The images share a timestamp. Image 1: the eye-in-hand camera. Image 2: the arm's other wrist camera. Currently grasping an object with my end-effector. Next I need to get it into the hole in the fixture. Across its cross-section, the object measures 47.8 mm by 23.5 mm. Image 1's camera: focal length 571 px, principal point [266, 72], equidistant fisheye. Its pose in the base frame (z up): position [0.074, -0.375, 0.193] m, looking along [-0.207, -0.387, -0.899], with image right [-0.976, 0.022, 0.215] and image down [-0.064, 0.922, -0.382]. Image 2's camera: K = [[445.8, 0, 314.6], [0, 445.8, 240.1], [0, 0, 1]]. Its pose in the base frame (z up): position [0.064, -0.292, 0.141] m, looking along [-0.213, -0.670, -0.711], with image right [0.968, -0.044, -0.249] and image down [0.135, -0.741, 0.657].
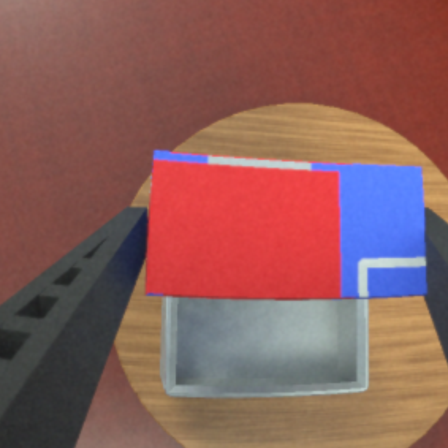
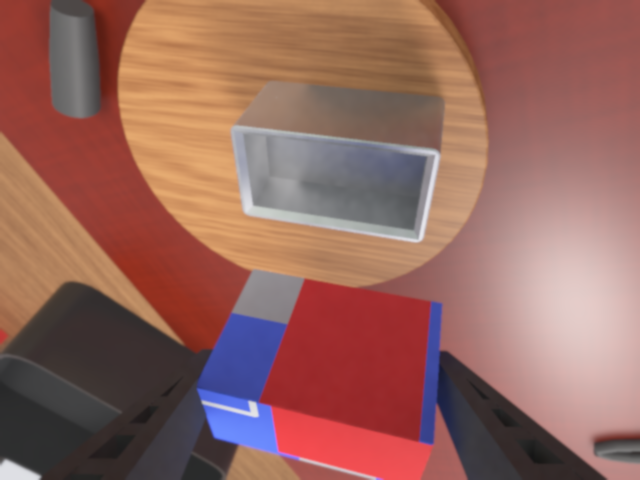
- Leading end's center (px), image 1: [255, 247]
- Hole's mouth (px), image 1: [271, 341]
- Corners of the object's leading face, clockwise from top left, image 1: [150, 189], [355, 200], [356, 299], [144, 295]
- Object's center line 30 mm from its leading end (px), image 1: [289, 232]
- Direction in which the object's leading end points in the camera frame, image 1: [-0.22, 0.38, 0.90]
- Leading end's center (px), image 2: [342, 313]
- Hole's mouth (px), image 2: [329, 187]
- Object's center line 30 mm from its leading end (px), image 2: [314, 420]
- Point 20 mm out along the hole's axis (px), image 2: [311, 234]
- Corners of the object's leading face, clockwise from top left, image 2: [253, 267], [442, 302], [426, 357], [262, 323]
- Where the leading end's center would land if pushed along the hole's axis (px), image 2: [359, 252]
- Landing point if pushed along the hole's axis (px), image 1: [236, 256]

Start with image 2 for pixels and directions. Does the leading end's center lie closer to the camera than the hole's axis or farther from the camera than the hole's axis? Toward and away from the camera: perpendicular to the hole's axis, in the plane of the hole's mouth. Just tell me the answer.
Farther

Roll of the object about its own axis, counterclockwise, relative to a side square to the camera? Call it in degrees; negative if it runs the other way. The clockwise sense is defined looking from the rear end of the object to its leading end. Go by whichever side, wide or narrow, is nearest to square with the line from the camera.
7.4

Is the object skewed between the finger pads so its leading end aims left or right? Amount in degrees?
Right, 13.5°
